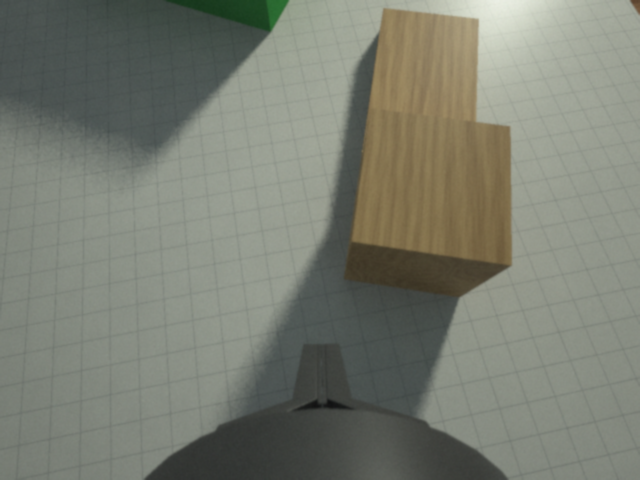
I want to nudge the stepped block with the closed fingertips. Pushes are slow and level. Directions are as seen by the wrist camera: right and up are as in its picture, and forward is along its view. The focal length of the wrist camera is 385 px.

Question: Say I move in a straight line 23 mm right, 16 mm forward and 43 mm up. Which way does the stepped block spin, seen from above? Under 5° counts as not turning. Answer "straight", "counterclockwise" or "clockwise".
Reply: straight

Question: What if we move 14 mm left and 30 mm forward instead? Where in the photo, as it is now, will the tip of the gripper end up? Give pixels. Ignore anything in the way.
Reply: (285, 341)

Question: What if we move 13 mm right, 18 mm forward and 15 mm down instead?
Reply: (357, 392)

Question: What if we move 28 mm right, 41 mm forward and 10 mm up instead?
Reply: (387, 309)
